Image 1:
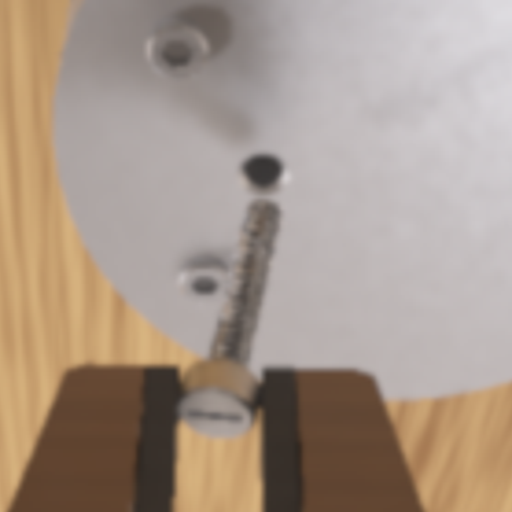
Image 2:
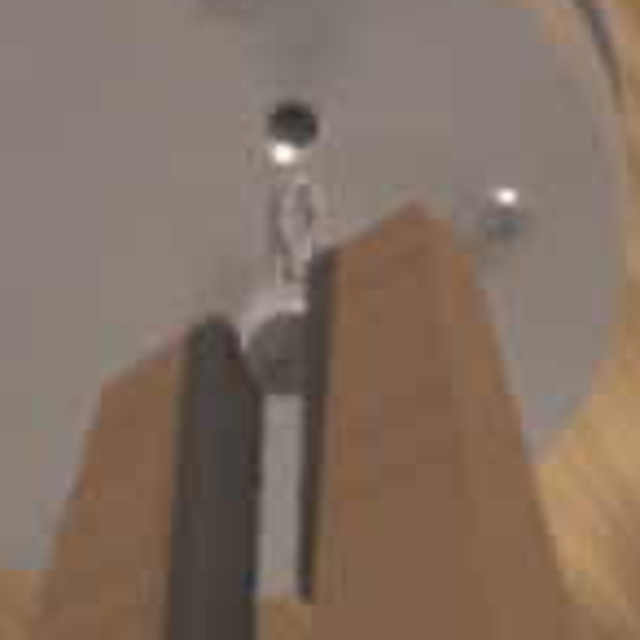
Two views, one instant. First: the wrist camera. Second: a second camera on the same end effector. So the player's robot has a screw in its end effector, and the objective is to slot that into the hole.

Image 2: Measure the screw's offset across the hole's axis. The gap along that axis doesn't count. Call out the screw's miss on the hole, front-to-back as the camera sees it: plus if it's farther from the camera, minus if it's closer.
+0.8 mm

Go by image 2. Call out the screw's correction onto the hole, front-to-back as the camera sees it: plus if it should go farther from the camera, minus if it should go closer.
-0.8 mm

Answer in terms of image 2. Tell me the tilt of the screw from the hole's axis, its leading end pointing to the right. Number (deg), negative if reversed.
-3

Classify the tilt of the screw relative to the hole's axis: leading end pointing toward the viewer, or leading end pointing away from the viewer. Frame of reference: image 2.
away

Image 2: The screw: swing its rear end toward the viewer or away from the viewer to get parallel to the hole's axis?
away

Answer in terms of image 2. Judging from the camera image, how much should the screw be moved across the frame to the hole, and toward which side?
0.7 mm toward the left

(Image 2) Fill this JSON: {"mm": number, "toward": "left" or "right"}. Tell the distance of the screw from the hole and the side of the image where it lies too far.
{"mm": 0.7, "toward": "right"}
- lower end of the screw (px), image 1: (264, 211)
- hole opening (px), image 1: (263, 174)
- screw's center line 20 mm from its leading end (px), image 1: (216, 410)
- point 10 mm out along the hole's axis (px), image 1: (264, 255)
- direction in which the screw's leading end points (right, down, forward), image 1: [0.18, -0.80, 0.58]
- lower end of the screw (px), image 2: (294, 198)
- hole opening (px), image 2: (292, 131)
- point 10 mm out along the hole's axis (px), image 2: (277, 224)
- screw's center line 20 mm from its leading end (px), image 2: (294, 350)
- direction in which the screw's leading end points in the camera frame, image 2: [-0.02, -0.34, 0.94]
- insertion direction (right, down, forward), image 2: [0.06, -0.50, 0.87]
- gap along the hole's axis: 6.0 mm
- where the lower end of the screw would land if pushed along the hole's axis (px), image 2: (303, 143)
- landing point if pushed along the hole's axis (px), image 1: (264, 163)
